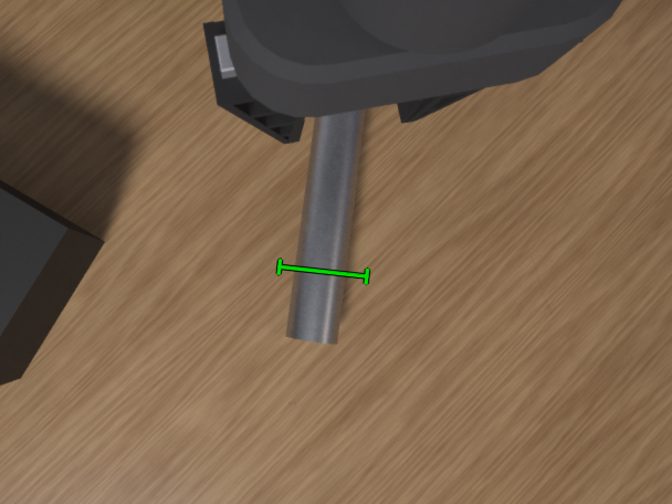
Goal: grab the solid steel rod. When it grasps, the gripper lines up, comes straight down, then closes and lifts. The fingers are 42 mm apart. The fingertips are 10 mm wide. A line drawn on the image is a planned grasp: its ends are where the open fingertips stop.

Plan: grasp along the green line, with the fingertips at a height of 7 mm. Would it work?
Yes
